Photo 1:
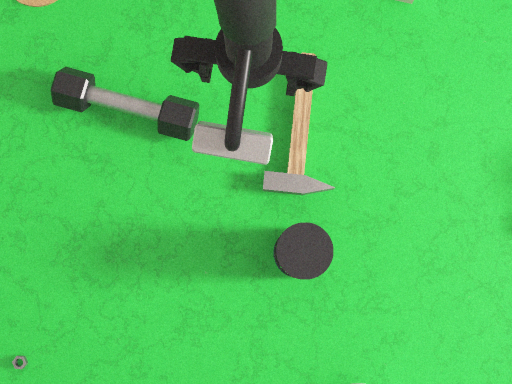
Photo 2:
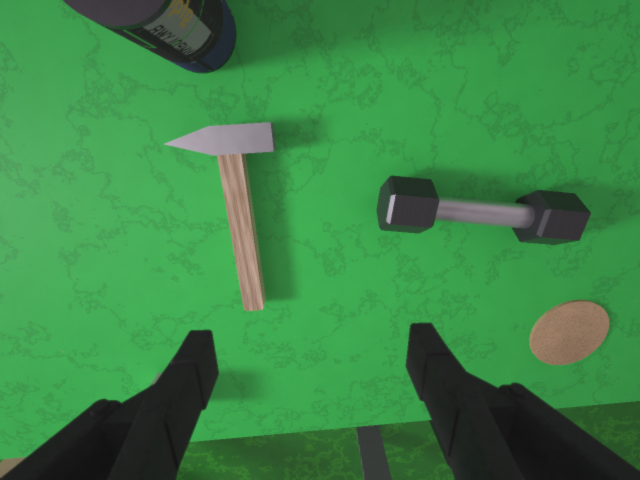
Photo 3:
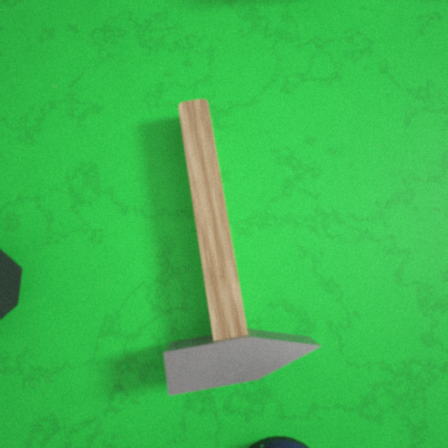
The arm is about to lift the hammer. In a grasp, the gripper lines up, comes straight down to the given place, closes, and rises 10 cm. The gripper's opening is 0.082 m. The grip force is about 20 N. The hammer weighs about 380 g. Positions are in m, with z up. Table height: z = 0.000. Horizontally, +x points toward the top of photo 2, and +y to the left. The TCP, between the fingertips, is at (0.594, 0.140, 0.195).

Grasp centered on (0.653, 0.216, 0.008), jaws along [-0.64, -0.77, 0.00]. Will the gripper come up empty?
Yes.
